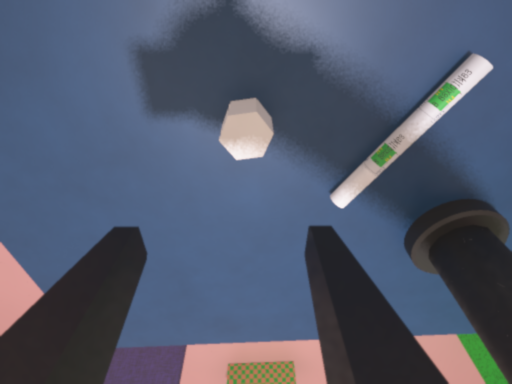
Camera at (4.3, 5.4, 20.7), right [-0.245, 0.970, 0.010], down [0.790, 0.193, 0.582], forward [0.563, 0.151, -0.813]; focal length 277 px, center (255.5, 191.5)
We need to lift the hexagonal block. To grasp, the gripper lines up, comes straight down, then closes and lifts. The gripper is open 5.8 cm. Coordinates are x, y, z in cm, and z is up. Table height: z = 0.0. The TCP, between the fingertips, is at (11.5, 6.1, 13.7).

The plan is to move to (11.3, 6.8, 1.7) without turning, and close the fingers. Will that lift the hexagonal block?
Yes

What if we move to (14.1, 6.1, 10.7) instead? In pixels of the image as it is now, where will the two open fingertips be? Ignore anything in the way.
(161, 233) and (278, 232)

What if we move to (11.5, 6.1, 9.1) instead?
(173, 172) and (291, 172)

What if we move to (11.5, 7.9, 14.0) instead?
(191, 254) and (354, 253)

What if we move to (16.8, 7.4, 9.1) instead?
(187, 250) and (283, 249)

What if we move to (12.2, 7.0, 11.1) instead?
(181, 213) and (309, 213)

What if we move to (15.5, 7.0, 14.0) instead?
(160, 314) and (294, 313)
